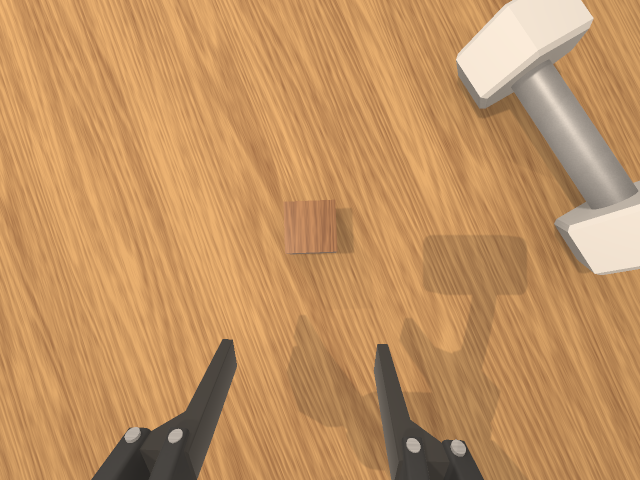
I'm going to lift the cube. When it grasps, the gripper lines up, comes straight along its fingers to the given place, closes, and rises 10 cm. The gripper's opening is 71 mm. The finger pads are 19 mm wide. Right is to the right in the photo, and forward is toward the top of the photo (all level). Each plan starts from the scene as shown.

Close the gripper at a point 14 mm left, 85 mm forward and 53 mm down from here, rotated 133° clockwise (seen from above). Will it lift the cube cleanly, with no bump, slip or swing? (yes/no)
no

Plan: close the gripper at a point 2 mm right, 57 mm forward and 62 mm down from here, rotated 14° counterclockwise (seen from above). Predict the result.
It's held firmly, and lifts cleanly.

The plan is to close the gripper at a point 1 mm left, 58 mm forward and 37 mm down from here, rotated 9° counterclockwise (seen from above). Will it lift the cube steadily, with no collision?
No.

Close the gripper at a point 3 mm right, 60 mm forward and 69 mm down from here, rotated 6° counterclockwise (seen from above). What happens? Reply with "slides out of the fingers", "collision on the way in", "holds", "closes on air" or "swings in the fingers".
holds

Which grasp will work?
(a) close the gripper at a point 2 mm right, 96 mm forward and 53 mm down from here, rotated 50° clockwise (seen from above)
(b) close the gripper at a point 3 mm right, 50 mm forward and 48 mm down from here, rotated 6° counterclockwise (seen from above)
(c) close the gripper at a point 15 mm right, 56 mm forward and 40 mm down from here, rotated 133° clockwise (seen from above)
(b)

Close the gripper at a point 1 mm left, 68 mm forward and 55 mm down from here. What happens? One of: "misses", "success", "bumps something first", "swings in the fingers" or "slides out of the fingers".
success

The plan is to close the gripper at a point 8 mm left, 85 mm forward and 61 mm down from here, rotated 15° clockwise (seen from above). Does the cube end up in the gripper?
Yes.

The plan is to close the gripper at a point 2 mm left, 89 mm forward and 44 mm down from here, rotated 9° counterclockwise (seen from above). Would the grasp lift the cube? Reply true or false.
true
